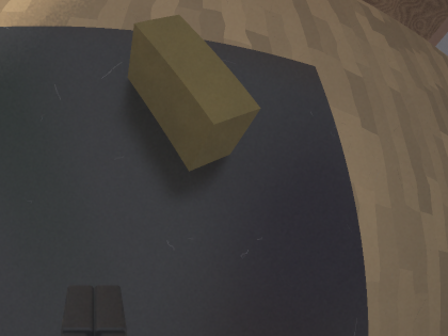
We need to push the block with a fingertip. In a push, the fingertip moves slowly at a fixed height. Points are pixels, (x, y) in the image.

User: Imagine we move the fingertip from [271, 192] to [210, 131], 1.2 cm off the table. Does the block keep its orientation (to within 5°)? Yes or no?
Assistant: Yes
